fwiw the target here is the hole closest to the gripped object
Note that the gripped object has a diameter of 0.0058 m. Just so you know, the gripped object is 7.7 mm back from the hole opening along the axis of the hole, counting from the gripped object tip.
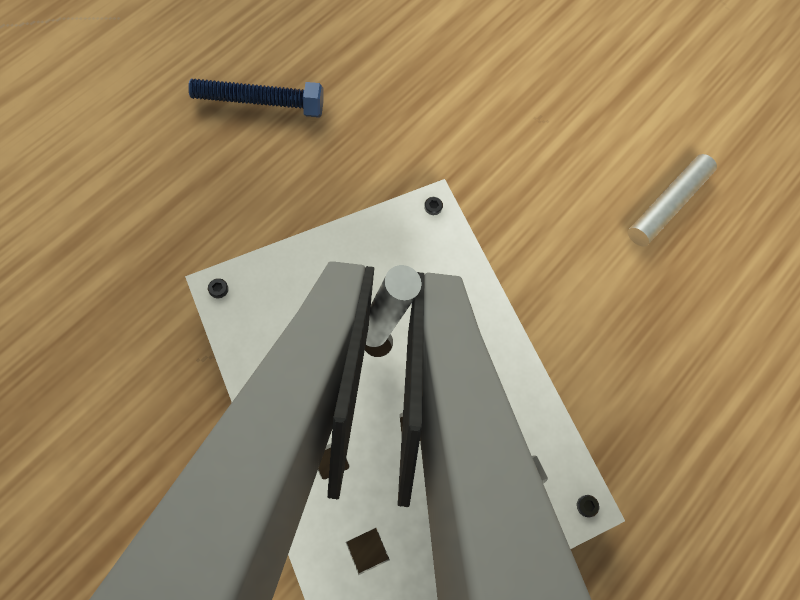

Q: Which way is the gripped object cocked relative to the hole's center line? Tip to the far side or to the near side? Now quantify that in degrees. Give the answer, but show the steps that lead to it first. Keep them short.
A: Tip at (373, 332)
20 mm back along its center line: (392, 300)
If it were straight, that would be at (375, 298)
The difference has a component of 0.7 px to the near side
At about 5.6 px/mm, that's 0.7 / 5.6 = 0.1 mm
Its rear end leans asin(0.1 / 20) = 0° that way
Answer: 0 degrees
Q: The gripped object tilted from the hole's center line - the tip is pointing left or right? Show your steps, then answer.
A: Tip at (373, 332)
20 mm back along its center line: (392, 300)
If it were straight, that would be at (375, 298)
The difference has a component of 17.7 px right
At about 5.95 px/mm, that's 17.7 / 5.95 = 3.0 mm
Its rear end leans asin(3.0 / 20) = 9° that way, so its tip points left
Answer: Left
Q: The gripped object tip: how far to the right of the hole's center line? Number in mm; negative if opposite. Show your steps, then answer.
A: Tip at (373, 332), hole at (377, 342)
Gap along the axis ≈ 7.7 mm
Pushed straight in, it lands at (373, 343)
Its miss has a component of 4.6 px left
Scale that way ≈ 4.81 px/mm
Offset = 4.6 / 4.81 = 1.0 mm
Answer: -1.0
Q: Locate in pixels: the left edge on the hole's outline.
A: (362, 341)
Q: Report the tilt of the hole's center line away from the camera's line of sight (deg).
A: 16
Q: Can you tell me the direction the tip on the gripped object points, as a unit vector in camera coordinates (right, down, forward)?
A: [-0.20, 0.31, 0.93]
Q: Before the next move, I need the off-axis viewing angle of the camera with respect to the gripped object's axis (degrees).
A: 18
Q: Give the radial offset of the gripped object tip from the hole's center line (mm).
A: 1.0
